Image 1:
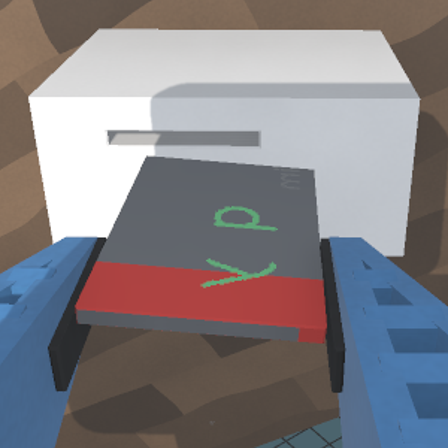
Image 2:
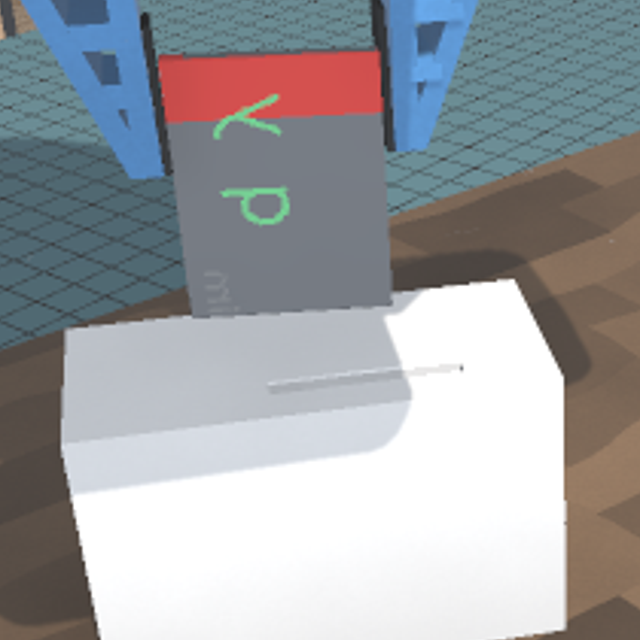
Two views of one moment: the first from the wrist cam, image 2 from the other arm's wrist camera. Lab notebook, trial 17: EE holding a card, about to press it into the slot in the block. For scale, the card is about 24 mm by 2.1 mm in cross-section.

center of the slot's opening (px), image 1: (183, 139)
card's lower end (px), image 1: (229, 168)
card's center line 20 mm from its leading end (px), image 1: (214, 251)
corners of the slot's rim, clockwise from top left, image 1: (106, 131), (259, 132), (259, 147), (108, 146)
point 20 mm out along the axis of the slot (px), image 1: (160, 204)
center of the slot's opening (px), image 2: (367, 376)
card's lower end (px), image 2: (293, 309)
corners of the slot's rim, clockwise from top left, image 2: (268, 383), (460, 359), (464, 369), (270, 393)
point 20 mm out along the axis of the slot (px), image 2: (355, 232)
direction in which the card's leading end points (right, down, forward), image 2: [-0.01, 0.85, 0.53]
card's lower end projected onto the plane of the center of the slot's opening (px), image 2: (301, 386)
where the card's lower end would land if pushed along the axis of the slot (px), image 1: (235, 136)

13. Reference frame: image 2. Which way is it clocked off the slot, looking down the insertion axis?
Clockwise

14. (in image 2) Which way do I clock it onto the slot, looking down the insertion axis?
Counterclockwise

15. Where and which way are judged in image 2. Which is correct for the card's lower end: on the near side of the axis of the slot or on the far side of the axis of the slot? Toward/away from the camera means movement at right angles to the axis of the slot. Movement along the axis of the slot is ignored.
near side

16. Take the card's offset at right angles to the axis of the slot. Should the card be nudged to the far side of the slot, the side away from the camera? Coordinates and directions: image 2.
Yes

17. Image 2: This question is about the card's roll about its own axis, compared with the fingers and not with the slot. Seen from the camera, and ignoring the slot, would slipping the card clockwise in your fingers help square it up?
No

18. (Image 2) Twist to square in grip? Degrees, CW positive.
-4.5°

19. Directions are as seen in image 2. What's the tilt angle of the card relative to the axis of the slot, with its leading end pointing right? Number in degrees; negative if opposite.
-0.7

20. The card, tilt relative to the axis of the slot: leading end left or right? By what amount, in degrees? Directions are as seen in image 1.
0.7° right
